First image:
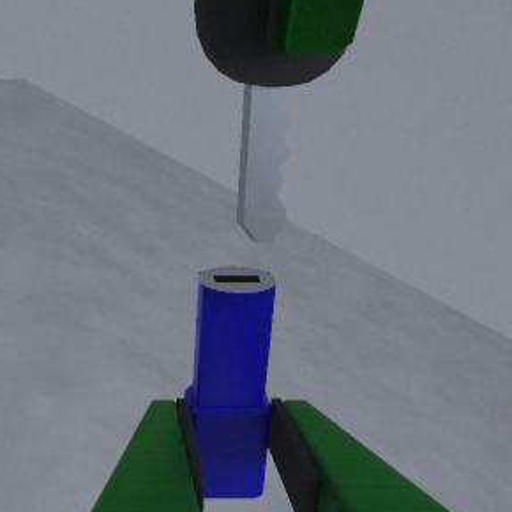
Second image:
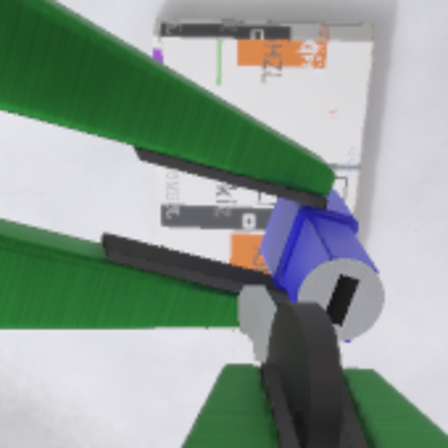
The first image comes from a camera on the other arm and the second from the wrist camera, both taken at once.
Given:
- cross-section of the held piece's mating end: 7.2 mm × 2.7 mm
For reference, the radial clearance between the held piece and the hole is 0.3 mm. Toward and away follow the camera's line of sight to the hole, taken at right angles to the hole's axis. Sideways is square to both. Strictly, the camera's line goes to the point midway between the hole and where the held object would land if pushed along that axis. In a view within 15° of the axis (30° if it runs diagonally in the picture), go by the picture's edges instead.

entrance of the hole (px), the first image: [236, 279]
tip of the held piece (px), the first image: [261, 240]
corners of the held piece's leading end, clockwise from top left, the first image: [250, 239], [264, 238], [271, 242], [258, 243]
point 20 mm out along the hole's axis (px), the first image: [245, 161]
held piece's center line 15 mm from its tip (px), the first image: [268, 136]
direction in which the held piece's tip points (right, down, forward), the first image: [0.00, 0.91, 0.42]
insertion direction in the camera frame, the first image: [0.00, 0.87, 0.49]
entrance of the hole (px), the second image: [340, 300]
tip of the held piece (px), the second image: [247, 302]
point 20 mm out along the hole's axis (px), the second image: [366, 348]
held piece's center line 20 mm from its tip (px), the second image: [277, 357]
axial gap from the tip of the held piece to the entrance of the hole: 12.0 mm
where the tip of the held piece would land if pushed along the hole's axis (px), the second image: [238, 275]
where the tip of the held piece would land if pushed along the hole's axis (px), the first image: [254, 315]
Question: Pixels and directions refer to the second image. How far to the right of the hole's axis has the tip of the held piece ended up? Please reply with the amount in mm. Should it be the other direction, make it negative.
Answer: -12.4
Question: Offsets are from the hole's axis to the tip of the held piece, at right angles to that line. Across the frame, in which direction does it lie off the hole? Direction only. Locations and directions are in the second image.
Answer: left
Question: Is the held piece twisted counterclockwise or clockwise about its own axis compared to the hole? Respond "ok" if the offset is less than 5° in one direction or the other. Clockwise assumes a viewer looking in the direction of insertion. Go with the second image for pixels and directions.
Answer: counterclockwise
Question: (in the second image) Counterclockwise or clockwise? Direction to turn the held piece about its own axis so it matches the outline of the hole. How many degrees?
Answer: 15° clockwise
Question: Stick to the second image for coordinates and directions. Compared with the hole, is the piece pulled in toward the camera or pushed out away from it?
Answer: Pulled in
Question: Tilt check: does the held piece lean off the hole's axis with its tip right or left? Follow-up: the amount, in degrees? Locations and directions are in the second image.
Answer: 4° left
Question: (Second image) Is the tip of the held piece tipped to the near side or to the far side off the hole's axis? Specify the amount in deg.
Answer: 3° to the near side
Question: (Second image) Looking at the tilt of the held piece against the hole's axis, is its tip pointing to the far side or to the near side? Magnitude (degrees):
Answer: 3° to the near side
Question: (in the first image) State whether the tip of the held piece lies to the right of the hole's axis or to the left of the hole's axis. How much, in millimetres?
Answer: 3.3 mm right
